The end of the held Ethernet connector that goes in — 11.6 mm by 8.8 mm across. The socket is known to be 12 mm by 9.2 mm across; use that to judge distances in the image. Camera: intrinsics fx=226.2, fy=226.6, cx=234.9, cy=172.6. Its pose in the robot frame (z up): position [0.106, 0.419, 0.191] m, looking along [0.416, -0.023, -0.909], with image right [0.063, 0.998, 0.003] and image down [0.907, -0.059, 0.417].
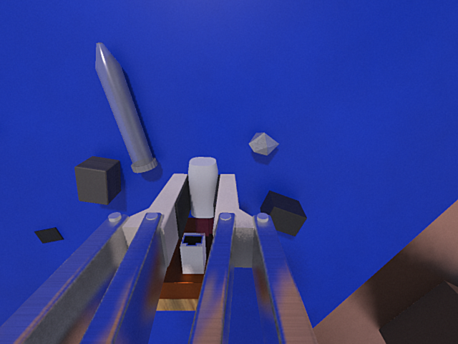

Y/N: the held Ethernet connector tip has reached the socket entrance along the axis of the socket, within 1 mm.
no
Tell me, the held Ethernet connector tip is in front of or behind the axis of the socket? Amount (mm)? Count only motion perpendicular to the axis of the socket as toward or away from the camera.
in front, 3.9 mm
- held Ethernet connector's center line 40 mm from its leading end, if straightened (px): (202, 175)
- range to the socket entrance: 16.4 cm
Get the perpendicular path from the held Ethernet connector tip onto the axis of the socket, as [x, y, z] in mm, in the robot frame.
[-0.7, -9.4, -2.2]
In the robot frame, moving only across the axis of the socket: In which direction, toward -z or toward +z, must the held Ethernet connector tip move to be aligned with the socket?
-z
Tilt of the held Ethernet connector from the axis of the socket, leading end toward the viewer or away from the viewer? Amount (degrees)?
away, 1°
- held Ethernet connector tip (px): (205, 230)
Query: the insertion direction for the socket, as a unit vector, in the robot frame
[1.00, -0.08, 0.00]
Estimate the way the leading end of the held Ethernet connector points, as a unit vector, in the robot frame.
[1.00, -0.09, -0.01]
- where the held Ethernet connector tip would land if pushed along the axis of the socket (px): (206, 241)
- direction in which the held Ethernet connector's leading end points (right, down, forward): [-0.02, 0.90, 0.43]
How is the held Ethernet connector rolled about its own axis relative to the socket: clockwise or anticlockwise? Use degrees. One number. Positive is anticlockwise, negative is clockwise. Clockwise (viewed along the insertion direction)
0
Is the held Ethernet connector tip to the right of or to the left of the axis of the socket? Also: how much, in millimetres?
right, 8.8 mm
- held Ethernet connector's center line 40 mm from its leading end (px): (203, 176)
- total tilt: 1°
